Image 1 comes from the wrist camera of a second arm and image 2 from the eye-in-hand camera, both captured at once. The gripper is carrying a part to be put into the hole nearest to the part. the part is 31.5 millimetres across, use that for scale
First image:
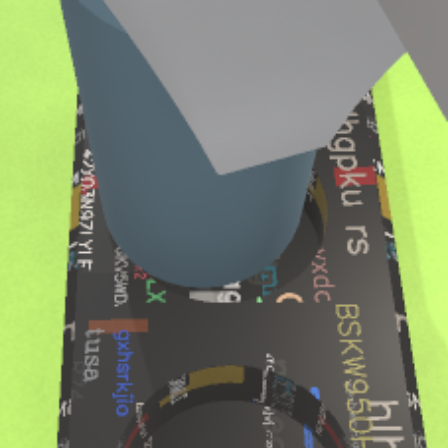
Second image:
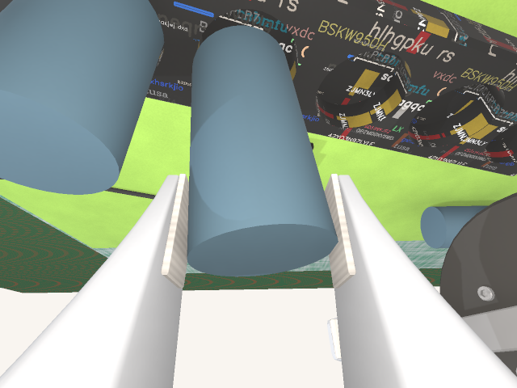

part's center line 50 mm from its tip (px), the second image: (257, 206)
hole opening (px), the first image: (222, 208)
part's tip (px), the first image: (202, 194)

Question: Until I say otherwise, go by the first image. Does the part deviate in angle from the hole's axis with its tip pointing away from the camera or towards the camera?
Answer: away
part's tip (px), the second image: (240, 75)
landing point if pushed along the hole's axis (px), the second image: (240, 72)
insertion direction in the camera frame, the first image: [0.06, 0.53, 0.84]

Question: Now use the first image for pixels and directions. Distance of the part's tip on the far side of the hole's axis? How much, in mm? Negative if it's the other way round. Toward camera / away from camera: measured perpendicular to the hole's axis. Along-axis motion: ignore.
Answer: 2

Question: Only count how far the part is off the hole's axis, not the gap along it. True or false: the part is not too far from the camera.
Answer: False
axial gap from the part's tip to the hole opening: 2 mm
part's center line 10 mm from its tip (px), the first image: (202, 164)
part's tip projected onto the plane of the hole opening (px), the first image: (202, 200)

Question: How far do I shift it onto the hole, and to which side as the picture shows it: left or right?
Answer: 3 mm to the right

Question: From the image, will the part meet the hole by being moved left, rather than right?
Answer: No
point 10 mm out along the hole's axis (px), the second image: (247, 84)
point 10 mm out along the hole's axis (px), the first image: (222, 173)
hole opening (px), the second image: (247, 65)
